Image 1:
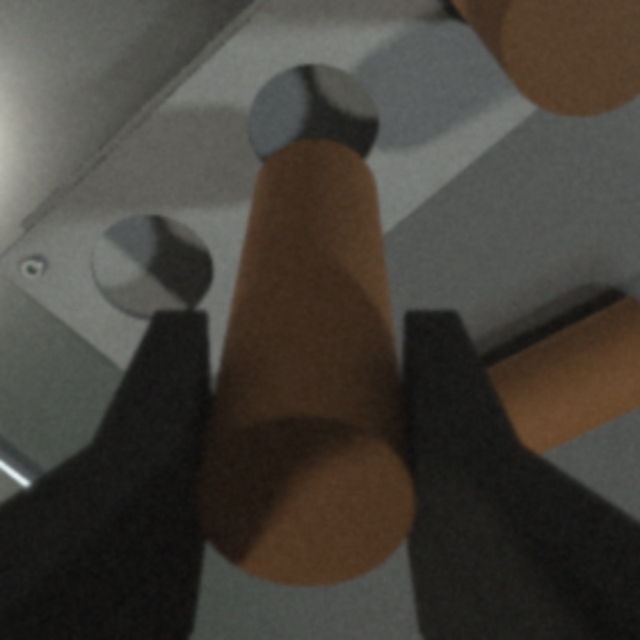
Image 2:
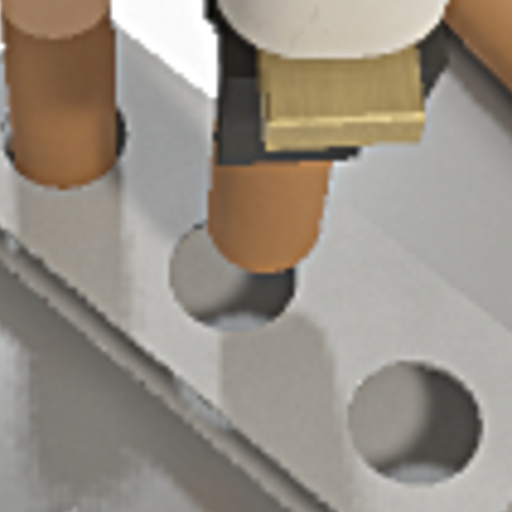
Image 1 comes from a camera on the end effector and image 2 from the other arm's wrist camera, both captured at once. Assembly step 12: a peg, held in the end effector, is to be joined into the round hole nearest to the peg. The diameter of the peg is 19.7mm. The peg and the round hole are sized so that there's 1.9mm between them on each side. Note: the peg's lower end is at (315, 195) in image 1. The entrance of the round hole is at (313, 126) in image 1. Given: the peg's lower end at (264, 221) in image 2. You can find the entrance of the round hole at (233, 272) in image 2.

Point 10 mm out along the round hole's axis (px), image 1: (314, 148)
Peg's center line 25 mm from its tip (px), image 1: (312, 282)
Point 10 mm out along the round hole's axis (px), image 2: (235, 246)
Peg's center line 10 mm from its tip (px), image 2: (267, 193)
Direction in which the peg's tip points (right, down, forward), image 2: [0.00, 0.42, 0.91]
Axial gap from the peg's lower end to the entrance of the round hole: 18 mm
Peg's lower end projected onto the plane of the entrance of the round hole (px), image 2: (258, 270)
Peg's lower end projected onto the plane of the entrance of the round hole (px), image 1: (314, 149)
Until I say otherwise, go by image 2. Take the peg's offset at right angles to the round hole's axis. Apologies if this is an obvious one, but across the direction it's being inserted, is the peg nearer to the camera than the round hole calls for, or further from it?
further
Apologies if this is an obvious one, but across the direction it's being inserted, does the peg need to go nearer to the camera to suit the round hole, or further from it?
nearer
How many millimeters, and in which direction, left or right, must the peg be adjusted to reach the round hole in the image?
4 mm, left
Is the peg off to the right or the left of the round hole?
It's off to the right.
